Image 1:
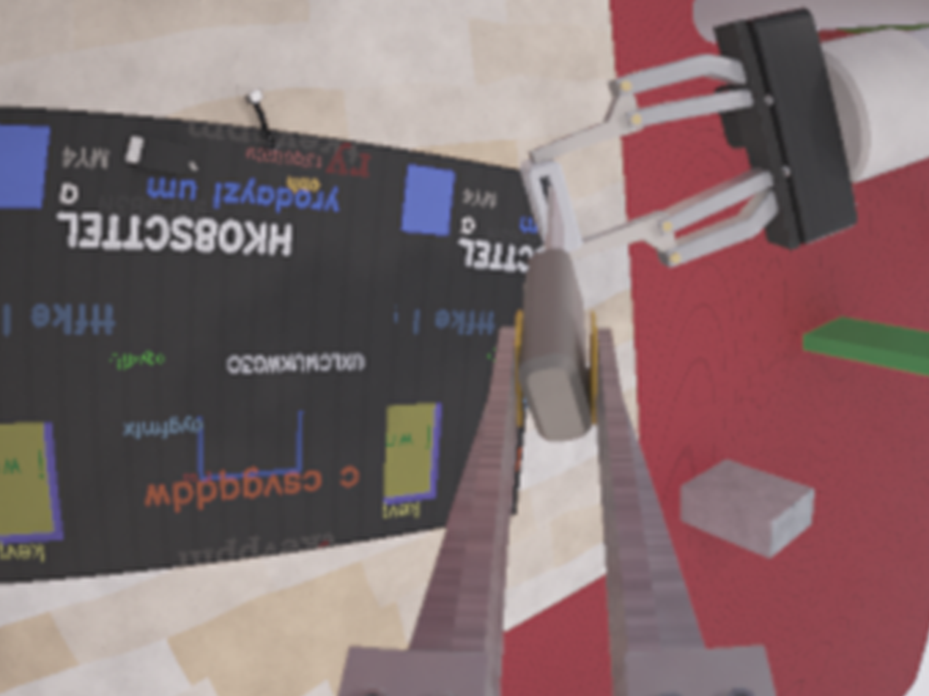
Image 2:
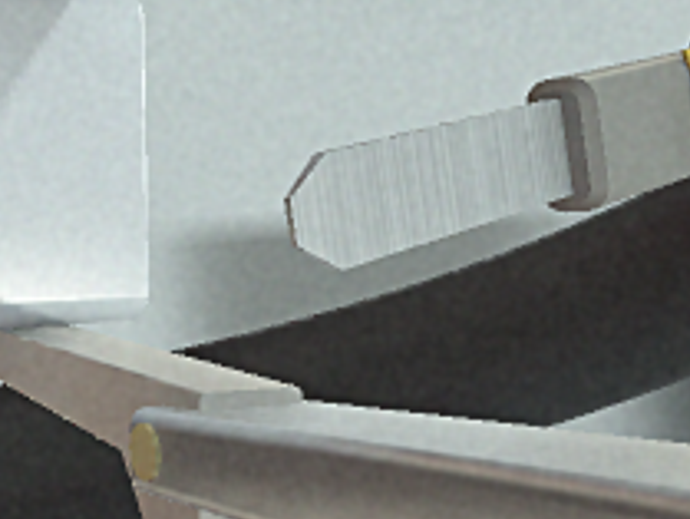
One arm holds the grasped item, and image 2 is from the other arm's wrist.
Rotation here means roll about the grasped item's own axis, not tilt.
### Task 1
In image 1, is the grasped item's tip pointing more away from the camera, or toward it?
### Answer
Away

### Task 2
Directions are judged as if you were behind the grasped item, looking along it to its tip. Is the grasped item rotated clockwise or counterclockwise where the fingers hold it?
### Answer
Counterclockwise
